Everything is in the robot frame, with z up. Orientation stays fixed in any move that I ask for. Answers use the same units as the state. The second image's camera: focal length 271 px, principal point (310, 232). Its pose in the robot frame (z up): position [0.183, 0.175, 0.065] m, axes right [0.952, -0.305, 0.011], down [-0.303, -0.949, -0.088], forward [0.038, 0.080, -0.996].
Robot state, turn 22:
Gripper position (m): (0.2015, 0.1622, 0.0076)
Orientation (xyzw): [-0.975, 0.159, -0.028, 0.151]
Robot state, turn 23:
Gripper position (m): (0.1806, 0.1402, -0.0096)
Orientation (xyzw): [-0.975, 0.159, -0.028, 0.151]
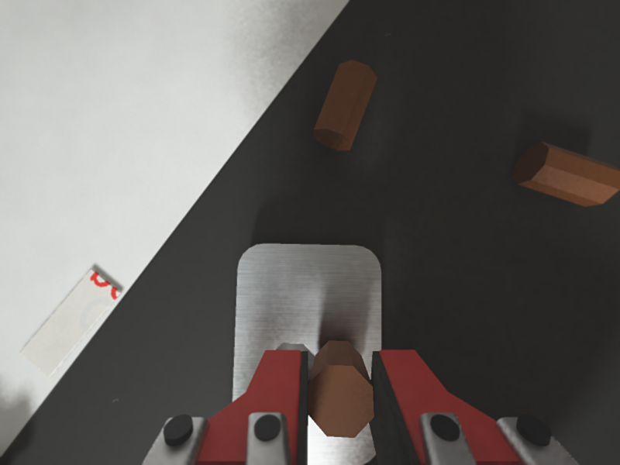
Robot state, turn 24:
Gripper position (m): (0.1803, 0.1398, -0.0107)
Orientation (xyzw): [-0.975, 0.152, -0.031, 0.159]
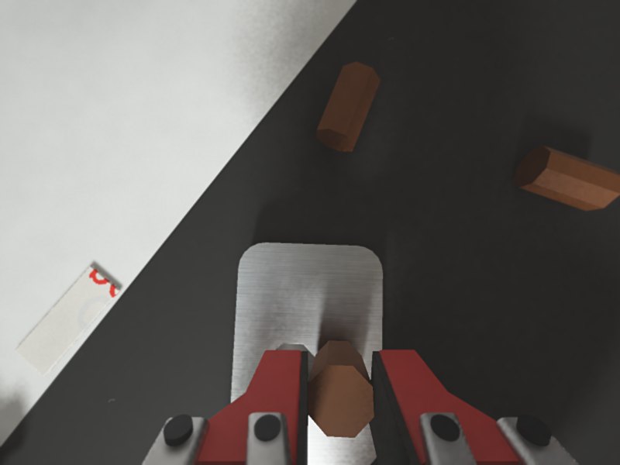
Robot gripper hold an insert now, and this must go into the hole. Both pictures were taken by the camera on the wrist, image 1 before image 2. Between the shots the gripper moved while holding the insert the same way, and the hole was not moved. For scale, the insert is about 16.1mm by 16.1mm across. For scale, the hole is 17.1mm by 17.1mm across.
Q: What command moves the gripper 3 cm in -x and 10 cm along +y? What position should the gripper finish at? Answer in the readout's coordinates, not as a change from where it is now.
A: (0.1503, 0.2398, -0.0107)
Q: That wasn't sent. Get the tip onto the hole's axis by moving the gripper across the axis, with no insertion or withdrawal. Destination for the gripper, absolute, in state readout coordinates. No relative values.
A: (0.1641, 0.1427, -0.0107)
